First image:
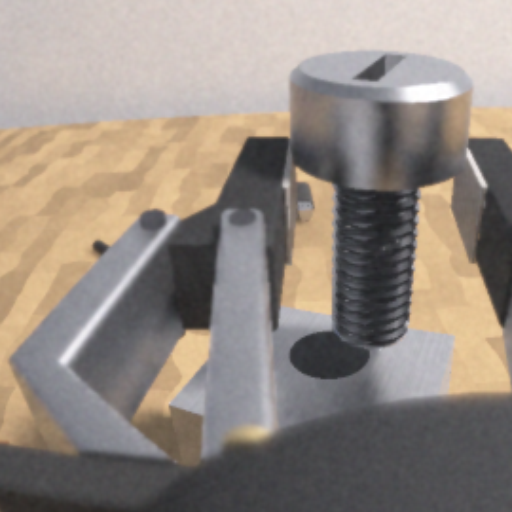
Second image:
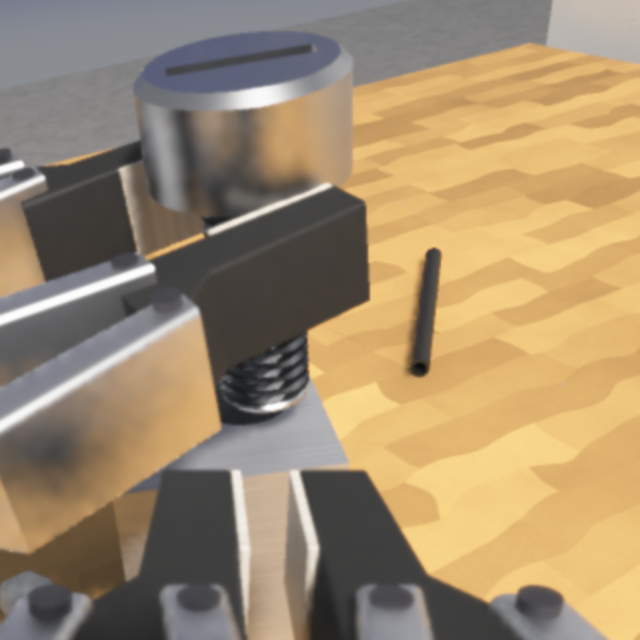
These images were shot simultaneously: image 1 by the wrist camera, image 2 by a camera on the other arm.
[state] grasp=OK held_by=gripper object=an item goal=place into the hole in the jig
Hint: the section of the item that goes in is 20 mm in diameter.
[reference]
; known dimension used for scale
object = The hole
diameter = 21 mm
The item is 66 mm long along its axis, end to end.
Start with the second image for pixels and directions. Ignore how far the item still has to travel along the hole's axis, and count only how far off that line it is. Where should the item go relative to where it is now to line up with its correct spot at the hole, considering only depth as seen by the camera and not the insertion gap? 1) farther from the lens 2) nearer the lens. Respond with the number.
1
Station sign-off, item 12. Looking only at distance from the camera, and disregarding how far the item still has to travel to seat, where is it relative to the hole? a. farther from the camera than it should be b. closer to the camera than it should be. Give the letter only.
b
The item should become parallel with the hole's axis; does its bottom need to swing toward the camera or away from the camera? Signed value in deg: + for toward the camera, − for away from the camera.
3
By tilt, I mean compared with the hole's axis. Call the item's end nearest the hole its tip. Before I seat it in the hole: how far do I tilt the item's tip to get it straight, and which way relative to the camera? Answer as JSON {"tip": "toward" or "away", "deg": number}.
{"tip": "toward", "deg": 3}
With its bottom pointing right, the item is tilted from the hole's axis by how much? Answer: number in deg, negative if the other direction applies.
2
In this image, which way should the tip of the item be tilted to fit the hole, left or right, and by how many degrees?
Left, 2 degrees
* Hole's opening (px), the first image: (329, 353)
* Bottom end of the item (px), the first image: (370, 327)
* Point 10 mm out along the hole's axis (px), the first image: (328, 322)
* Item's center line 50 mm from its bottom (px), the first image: (379, 139)
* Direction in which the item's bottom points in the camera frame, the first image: [-0.01, 0.91, 0.42]
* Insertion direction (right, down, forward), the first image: [0.02, 0.93, 0.37]
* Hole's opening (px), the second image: (243, 401)
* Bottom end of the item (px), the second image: (265, 388)
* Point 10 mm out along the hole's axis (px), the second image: (241, 362)
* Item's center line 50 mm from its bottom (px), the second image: (247, 155)
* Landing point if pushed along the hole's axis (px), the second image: (266, 420)
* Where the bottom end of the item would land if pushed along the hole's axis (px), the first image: (369, 352)
